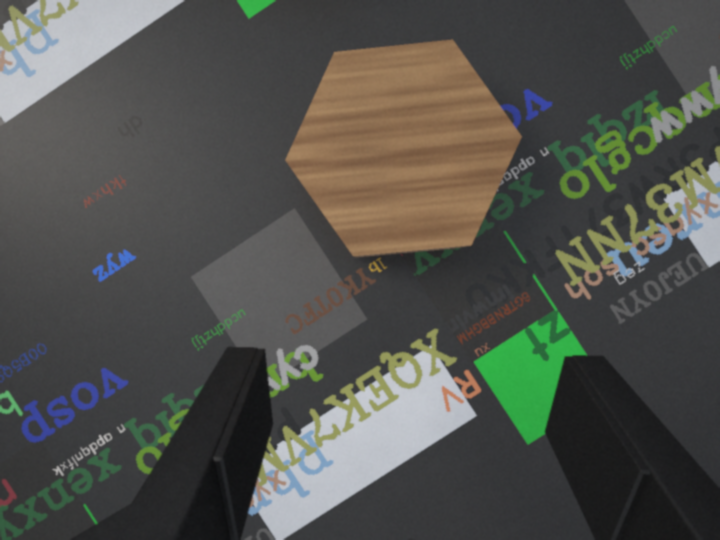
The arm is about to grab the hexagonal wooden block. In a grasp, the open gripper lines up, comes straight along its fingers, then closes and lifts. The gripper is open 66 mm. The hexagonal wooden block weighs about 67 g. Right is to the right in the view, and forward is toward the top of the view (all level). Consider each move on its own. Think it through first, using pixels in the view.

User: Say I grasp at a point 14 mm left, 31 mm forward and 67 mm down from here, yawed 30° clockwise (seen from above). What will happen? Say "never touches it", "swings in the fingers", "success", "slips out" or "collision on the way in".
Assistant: Open fingertips: [285, 217] and [429, 305]
Their height above the table: 10 mm
Way in: clear.
The fingers overlap it by 12 mm from their tips.
They meet a corner or a slope.
That's too steep for friction to hold.
Answer: slips out

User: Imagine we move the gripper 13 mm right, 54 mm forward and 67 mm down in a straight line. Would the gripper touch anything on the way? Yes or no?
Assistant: Path of the gripper's tip: [410, 391] to [428, 202]
Height above the table: 77 mm to 10 mm
After 69 mm, a finger hits the hexagonal wooden block at [332, 226].
Answer: Yes
